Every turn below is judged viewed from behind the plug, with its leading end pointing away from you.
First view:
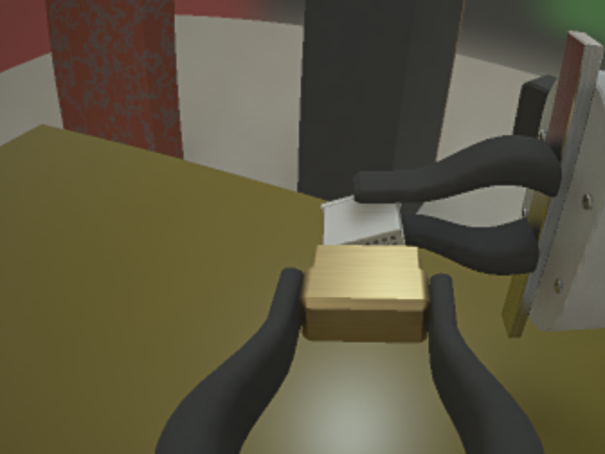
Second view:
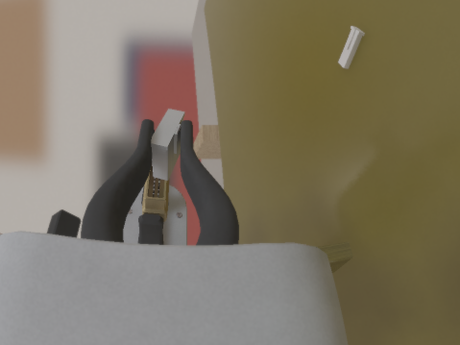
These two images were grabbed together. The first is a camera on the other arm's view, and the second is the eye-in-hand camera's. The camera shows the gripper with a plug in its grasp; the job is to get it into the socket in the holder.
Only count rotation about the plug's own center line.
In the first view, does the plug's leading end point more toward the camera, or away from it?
toward

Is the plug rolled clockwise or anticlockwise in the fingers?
clockwise

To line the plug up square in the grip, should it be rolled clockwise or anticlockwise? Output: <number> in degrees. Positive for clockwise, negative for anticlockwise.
-16

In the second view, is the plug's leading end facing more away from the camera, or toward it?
away
